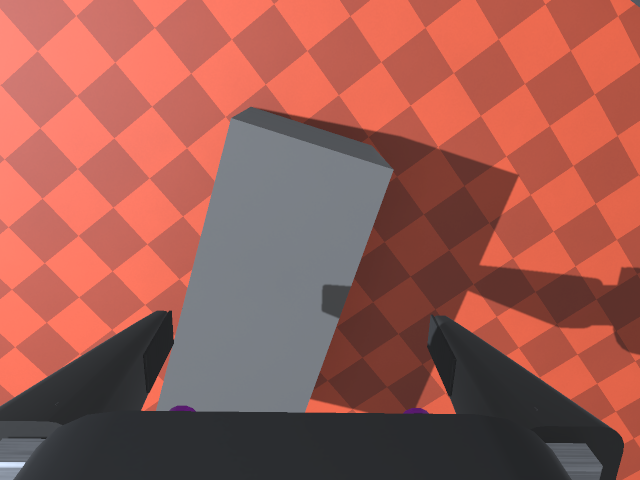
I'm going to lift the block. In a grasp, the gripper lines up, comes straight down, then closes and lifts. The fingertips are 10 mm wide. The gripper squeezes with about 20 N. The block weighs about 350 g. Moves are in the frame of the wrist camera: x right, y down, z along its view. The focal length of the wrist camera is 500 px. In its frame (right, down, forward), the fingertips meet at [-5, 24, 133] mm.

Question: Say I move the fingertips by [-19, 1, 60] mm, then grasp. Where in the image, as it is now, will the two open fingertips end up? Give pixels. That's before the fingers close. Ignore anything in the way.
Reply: [168, 301] and [345, 304]

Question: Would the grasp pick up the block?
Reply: Yes

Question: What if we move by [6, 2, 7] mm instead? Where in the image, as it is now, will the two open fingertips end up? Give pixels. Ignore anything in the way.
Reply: [200, 331] and [443, 334]

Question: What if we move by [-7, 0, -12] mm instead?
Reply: [129, 335] and [411, 340]
